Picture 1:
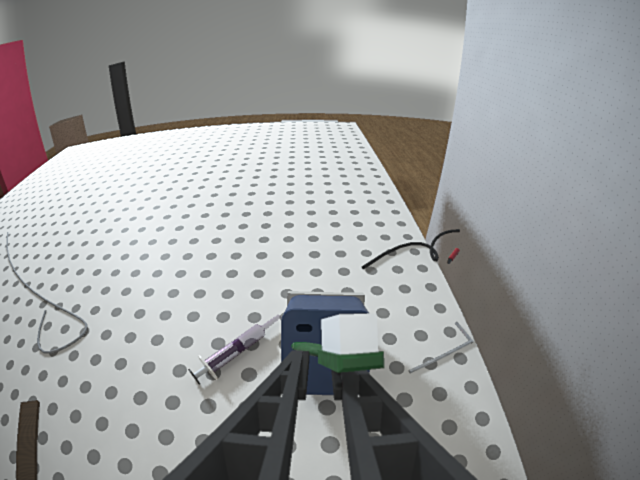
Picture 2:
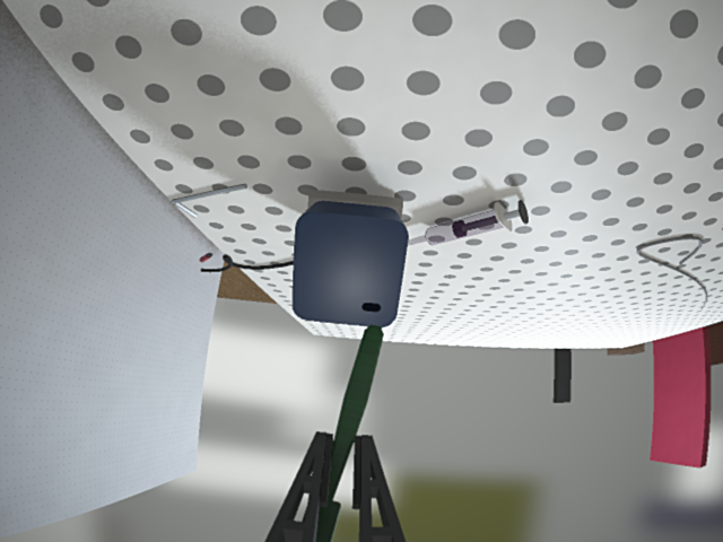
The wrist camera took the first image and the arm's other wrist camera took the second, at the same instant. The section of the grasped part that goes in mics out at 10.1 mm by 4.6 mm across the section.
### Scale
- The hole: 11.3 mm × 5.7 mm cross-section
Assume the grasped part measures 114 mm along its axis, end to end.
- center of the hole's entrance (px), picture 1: [304, 328]
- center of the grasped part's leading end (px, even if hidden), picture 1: [299, 345]
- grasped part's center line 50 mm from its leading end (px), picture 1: [314, 349]
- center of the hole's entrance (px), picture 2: [371, 307]
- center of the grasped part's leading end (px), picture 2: [375, 327]
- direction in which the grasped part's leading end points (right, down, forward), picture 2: [0.21, -0.57, 0.79]
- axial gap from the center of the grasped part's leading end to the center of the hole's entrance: 29.0 mm
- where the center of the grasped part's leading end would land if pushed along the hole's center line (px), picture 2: [373, 303]
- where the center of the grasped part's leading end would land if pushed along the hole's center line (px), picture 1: [302, 331]
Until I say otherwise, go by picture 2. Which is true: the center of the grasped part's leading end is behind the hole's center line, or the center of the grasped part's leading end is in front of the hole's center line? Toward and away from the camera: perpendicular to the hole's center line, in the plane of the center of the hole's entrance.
in front
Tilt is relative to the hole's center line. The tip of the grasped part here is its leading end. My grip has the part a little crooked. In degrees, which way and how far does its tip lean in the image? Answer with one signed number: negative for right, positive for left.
-13°
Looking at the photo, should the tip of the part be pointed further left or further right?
It should be pointed further left.
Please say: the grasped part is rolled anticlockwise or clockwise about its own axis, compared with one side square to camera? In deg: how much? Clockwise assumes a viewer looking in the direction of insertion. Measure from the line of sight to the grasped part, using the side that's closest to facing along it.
anticlockwise, 7 degrees
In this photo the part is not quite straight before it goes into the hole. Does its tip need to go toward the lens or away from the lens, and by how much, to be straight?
Away from the lens, 16°
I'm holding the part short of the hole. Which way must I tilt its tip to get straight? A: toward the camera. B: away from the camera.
B
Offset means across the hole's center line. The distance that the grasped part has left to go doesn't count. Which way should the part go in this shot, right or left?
It should go left.
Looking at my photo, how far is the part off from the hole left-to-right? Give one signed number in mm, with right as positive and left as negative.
+1.6 mm
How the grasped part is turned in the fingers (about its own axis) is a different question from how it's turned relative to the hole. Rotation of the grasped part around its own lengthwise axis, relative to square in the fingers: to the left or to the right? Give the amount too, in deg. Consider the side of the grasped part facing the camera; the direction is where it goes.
left, 2 degrees
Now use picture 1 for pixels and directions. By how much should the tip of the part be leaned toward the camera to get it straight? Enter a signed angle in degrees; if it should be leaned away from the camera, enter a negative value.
20°
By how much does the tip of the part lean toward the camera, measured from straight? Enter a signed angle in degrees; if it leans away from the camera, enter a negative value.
-20°
